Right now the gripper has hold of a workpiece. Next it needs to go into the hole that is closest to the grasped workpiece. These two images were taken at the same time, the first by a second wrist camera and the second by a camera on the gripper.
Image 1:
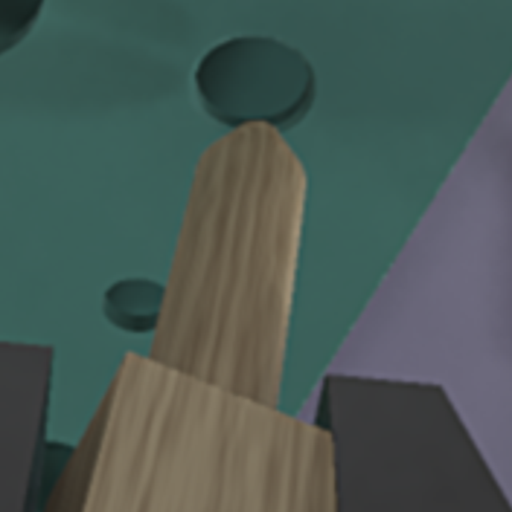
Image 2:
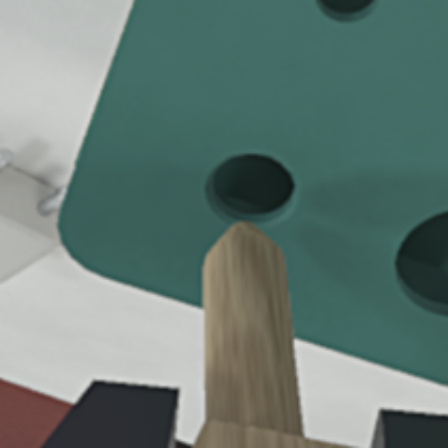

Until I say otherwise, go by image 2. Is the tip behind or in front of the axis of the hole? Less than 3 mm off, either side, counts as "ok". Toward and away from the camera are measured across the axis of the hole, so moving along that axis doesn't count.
ok
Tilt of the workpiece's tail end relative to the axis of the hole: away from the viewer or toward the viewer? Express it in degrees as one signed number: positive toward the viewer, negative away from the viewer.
0
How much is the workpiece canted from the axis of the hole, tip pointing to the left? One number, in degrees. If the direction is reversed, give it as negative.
7
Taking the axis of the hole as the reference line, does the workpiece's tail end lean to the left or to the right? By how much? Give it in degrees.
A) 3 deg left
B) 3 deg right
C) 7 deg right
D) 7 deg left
C
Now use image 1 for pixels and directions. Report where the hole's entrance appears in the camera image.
[251, 87]
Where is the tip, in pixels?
[258, 138]
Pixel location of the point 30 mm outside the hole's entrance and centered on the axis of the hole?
[250, 315]
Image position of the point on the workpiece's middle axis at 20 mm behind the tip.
[228, 292]
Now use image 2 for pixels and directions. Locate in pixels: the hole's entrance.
[252, 191]
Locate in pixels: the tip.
[243, 234]
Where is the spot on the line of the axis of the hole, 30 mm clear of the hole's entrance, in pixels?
[232, 359]
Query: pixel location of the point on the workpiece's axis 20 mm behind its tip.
[249, 354]
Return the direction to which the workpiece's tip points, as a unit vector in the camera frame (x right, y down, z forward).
[-0.12, -0.47, 0.88]
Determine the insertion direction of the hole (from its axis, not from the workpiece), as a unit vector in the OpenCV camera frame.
[0.00, -0.45, 0.89]
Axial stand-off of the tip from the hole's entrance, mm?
8.6 mm
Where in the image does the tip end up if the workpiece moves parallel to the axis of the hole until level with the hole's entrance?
[248, 194]
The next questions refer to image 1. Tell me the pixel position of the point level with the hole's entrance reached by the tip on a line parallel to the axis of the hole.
[257, 84]
